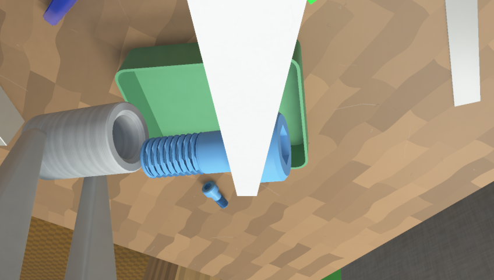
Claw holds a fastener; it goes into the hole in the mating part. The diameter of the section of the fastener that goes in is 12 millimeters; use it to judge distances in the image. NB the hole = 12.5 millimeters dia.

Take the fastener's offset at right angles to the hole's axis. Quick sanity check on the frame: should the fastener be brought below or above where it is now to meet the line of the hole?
Above

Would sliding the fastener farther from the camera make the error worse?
Yes
